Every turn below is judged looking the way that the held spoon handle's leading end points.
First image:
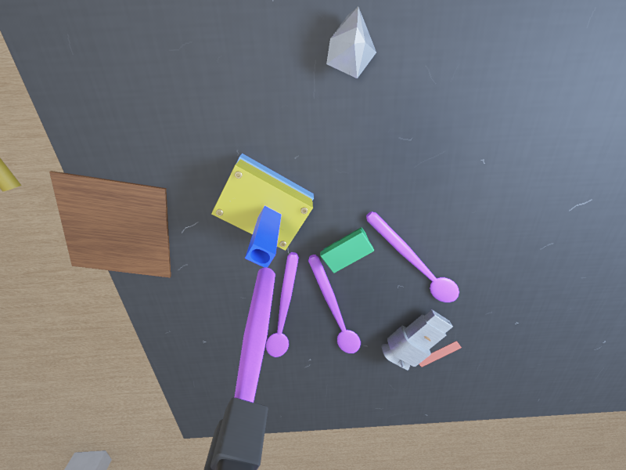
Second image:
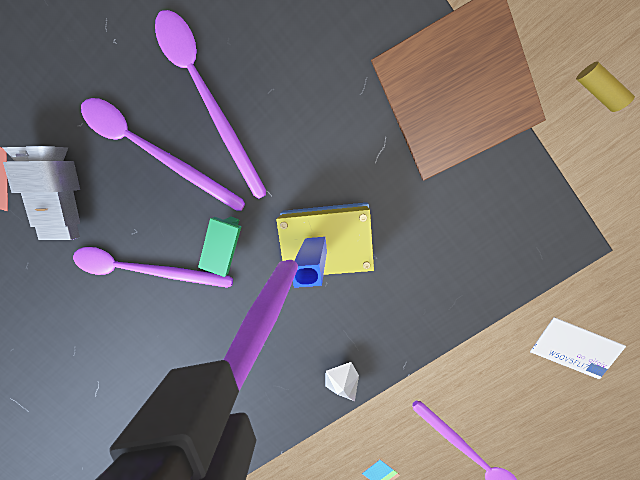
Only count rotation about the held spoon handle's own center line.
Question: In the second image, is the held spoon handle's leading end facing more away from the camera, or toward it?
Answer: Away
